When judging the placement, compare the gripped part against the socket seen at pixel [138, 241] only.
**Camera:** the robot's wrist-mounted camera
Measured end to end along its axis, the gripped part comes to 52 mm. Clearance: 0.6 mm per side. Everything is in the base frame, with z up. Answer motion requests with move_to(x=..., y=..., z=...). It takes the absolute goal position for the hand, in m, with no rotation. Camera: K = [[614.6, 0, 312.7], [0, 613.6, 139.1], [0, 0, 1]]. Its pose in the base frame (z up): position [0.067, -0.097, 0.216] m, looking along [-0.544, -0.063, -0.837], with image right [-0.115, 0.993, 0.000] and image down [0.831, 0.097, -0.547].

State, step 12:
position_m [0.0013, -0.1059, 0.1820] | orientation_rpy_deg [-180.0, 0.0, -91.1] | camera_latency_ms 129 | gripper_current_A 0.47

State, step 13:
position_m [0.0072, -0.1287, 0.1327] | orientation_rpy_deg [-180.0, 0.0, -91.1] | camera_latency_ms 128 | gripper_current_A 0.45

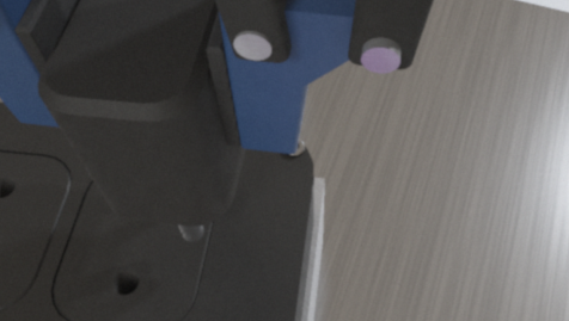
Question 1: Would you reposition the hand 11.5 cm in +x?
move_to(x=0.1222, y=-0.1287, z=0.1327)

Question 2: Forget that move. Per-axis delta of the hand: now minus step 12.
[0.0059, -0.0228, -0.0493]
